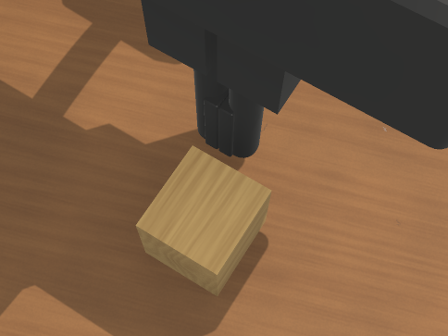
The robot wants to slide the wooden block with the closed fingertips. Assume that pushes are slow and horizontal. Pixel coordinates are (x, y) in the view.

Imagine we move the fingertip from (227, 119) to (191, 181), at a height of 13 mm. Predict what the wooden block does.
It slides, and turns counterclockwise by about 15° (seen from above).
